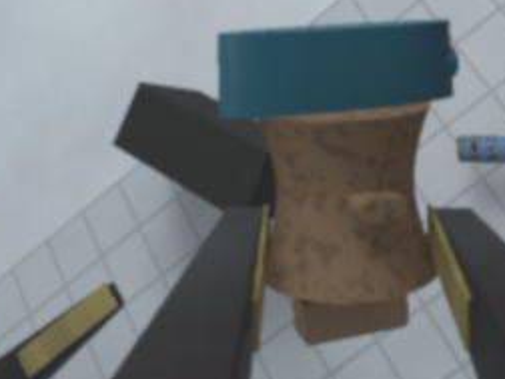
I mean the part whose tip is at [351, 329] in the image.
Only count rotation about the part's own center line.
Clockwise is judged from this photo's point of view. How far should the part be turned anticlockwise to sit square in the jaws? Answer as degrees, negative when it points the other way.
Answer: -19
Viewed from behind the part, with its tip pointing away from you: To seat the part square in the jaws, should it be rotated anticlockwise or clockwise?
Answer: Clockwise
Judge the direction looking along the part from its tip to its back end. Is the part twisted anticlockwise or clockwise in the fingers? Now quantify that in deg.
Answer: Clockwise, 19°
